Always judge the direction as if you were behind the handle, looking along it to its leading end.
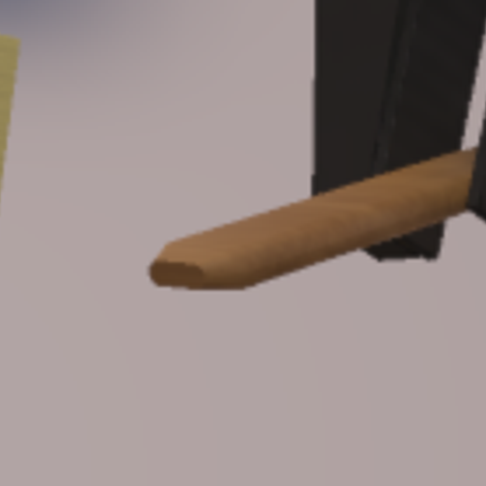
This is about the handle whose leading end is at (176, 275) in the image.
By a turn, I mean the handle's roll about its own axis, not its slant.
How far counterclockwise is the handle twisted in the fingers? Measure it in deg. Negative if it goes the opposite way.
+8

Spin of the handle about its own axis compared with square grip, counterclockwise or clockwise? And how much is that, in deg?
Counterclockwise, 8°
